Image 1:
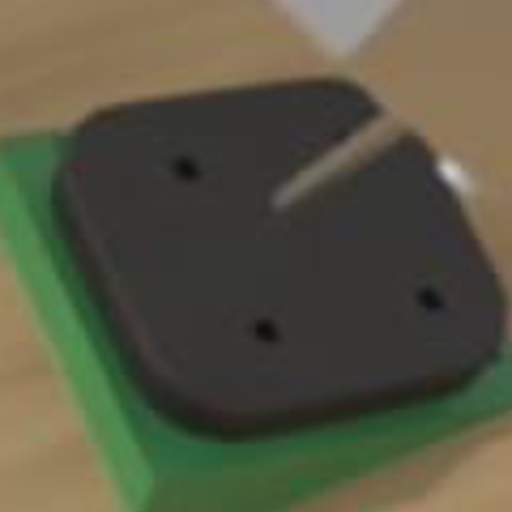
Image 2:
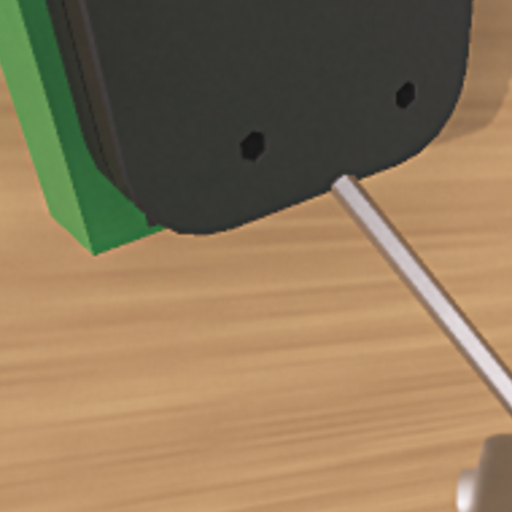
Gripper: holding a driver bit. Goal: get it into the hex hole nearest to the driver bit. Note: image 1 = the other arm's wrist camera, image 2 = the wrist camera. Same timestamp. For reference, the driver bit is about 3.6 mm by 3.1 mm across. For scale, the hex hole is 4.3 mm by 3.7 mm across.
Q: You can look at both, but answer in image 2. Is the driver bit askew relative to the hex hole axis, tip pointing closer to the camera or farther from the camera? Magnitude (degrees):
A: Closer, 16 deg

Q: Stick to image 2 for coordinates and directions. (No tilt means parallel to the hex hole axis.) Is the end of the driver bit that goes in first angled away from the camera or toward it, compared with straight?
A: toward

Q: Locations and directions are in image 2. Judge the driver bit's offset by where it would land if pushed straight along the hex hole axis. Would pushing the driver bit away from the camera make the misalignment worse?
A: No

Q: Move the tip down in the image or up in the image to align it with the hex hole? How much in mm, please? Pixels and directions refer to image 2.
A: Down, 3 mm

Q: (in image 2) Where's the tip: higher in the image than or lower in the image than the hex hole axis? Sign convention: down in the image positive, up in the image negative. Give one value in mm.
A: -3

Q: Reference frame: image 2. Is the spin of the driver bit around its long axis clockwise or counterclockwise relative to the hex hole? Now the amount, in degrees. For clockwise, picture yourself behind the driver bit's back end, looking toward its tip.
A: Hard to tell from this view: somewhere between 19 deg clockwise and 11 deg counterclockwise. A closer look or another angle would help.

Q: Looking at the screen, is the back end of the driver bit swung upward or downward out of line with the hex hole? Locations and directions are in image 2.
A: downward

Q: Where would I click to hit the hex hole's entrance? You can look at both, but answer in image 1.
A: (267, 330)

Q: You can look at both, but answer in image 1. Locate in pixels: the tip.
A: (284, 202)

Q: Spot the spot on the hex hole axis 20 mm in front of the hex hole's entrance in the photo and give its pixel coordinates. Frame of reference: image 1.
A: (316, 239)

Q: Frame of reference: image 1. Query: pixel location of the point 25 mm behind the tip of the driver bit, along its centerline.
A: (378, 135)

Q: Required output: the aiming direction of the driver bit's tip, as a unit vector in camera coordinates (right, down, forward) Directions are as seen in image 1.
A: [-0.49, 0.12, 0.86]

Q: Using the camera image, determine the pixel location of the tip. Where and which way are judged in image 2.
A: (341, 182)

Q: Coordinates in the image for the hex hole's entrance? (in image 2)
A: (254, 146)

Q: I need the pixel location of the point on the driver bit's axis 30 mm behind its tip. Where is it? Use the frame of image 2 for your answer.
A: (497, 376)

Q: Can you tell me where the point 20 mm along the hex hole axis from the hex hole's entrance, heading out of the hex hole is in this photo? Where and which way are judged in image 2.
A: (354, 229)

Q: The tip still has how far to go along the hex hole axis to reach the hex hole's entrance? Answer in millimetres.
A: 19 mm

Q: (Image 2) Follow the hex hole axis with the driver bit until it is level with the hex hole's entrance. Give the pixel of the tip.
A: (241, 101)

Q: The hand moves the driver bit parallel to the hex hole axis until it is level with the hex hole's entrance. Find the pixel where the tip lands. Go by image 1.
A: (239, 290)
